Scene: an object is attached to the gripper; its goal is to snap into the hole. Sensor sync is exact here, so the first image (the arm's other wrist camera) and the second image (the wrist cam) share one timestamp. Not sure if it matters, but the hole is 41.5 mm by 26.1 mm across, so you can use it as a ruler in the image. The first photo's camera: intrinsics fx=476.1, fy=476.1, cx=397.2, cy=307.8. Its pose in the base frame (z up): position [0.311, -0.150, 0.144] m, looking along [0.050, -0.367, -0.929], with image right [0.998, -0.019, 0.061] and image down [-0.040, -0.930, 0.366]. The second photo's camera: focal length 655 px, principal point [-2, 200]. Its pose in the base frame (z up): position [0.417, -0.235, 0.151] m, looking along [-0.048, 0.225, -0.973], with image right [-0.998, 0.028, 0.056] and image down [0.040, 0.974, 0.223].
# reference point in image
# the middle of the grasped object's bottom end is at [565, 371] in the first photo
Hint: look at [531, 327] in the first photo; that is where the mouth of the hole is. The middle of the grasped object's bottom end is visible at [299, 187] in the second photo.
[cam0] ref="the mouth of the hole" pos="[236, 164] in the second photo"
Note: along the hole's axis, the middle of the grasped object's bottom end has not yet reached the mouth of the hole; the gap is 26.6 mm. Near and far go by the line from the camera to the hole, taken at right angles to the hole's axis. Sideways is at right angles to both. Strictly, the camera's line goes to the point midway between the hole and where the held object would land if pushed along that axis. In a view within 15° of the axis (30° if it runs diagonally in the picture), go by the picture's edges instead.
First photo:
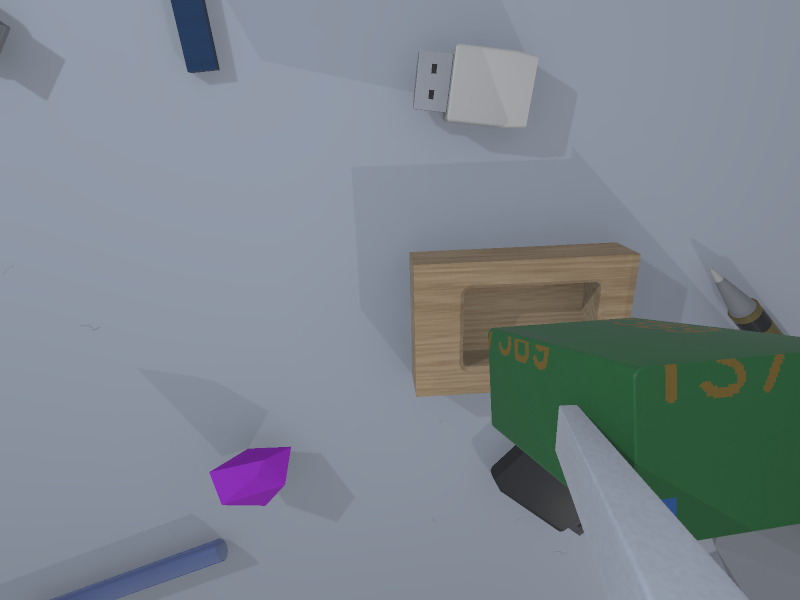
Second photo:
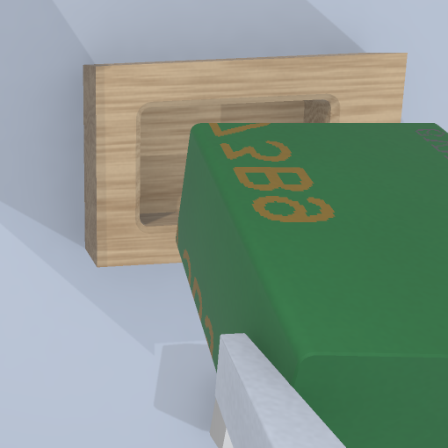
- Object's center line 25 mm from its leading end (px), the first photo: [630, 395]
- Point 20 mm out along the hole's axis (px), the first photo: [556, 357]
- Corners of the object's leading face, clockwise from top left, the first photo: [487, 328], [637, 317], [639, 412], [491, 428]
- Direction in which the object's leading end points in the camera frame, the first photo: [-0.17, -0.06, 0.98]
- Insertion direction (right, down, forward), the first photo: [-0.06, -0.37, 0.93]
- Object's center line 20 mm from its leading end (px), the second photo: [344, 254]
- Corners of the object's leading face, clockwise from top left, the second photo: [191, 122], [441, 122], [397, 247], [174, 245]
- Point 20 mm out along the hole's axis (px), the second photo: [280, 183]
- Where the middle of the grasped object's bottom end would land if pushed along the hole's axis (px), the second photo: [236, 162]
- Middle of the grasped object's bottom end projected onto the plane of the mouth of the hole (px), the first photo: [531, 328]
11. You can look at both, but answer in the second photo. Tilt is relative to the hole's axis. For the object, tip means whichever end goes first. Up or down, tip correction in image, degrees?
Down 19°
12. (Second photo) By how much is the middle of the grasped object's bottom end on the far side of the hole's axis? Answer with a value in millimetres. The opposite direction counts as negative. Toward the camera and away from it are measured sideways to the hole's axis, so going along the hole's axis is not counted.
-0.2
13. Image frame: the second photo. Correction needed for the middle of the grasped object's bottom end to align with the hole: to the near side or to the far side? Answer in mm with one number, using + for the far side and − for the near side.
0.2
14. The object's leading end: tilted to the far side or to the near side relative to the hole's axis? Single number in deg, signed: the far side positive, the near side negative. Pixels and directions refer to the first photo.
10
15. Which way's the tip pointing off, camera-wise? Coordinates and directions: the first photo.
Away from the camera.
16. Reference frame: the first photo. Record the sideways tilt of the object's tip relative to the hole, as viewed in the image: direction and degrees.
Left, 16°
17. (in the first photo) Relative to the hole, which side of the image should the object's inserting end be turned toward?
Right
